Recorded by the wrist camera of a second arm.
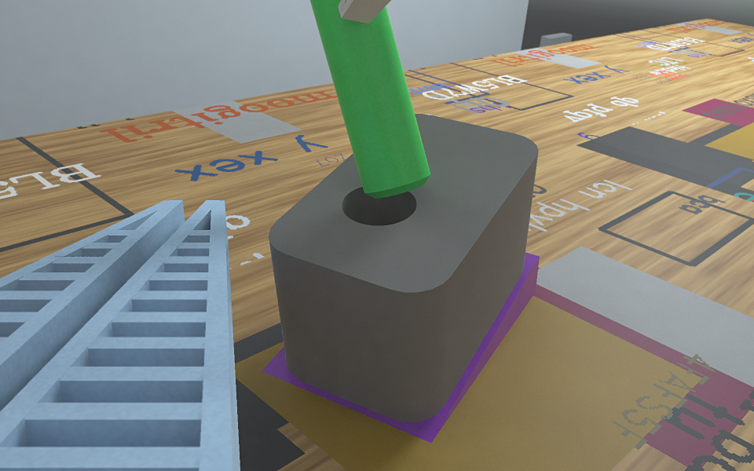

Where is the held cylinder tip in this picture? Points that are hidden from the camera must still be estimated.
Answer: (399, 190)
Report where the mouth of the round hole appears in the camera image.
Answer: (379, 204)
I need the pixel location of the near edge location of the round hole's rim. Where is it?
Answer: (379, 225)
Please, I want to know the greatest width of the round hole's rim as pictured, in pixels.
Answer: 75
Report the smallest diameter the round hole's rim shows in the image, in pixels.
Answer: 41
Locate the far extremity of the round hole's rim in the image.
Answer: (379, 184)
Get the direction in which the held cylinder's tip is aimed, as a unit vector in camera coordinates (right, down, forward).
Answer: [0.27, 0.95, 0.17]
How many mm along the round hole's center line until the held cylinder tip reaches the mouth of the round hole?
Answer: 3.5 mm
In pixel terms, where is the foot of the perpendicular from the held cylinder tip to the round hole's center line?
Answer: (379, 192)
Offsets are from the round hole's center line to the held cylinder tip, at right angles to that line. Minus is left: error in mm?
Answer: 5.2 mm
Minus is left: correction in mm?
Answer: -5.2 mm
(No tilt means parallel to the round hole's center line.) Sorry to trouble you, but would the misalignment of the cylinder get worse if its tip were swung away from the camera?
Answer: No
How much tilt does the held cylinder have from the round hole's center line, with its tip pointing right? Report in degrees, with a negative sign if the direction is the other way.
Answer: +15
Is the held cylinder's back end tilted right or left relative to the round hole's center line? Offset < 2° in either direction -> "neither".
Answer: left
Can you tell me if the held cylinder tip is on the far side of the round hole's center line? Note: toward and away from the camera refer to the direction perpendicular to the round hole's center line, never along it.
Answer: yes
